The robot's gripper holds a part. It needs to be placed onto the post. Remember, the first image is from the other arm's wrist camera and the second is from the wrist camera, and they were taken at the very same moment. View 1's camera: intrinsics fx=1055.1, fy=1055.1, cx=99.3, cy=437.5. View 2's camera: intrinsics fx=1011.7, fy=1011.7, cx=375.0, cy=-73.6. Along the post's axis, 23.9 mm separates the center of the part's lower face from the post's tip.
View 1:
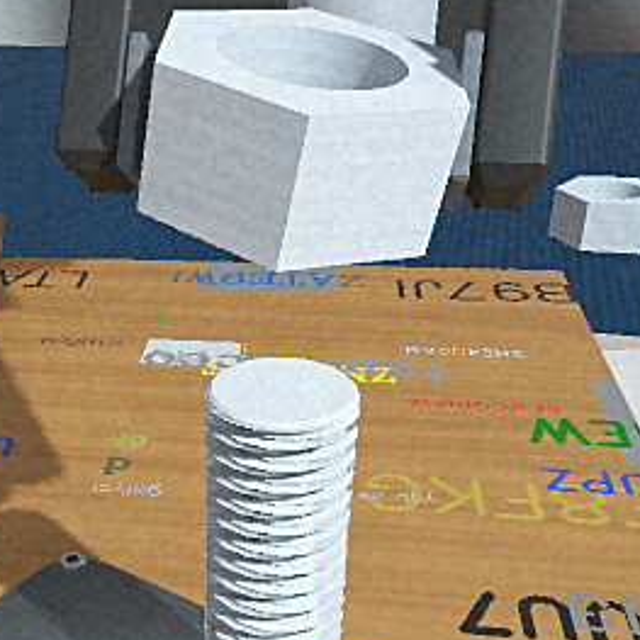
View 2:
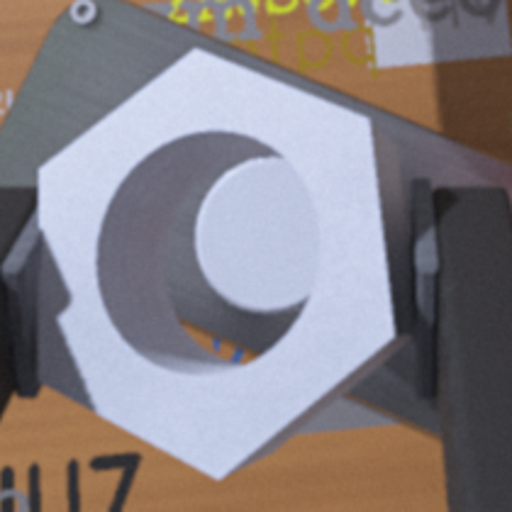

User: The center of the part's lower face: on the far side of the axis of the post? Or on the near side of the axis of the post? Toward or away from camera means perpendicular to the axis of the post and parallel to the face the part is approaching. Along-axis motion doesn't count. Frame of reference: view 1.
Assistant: far side
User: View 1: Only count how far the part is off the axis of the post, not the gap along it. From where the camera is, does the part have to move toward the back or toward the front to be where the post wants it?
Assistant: front
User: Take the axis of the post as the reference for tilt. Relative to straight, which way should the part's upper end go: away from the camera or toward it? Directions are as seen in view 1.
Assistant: Its upper end should go away from the camera.
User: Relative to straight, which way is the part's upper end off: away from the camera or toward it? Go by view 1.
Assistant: Its upper end is off toward the camera.
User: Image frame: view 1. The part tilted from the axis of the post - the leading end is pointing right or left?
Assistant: left
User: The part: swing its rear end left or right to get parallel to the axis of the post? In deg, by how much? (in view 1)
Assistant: 9.0° left
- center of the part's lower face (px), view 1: (281, 200)
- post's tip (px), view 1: (282, 387)
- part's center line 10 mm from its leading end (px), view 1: (298, 118)
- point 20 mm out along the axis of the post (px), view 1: (288, 237)
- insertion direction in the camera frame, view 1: [0.05, 0.87, 0.49]
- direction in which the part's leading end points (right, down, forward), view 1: [-0.09, 0.79, 0.61]
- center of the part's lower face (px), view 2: (258, 256)
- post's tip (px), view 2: (269, 234)
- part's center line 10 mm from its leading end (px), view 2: (229, 251)
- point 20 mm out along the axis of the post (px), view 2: (251, 240)
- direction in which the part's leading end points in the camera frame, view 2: [0.17, 0.35, 0.92]
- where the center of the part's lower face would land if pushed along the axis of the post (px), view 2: (279, 246)
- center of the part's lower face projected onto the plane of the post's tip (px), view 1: (274, 381)
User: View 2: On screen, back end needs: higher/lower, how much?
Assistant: Lower, 5.6°
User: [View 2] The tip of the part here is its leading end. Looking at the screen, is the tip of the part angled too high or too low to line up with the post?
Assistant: Too low
